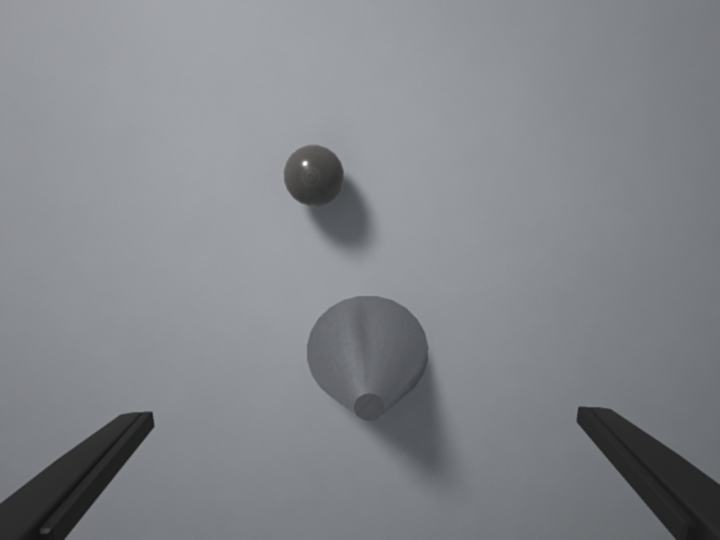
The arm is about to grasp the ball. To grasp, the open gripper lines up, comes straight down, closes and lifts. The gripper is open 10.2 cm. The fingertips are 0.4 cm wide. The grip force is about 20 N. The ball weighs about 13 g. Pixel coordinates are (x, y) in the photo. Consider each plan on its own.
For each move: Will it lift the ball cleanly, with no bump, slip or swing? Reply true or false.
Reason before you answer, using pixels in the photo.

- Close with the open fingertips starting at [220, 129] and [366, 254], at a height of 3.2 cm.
Way in: clear.
Between the pads: nothing. They close 0.1 cm short of it.
Answer: false

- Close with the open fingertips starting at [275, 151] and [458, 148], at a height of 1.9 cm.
Way in: clear.
The fingers overlap it by 1.1 cm from their tips.
They only catch its edge, so the first finger pushes it aside.
Answer: false
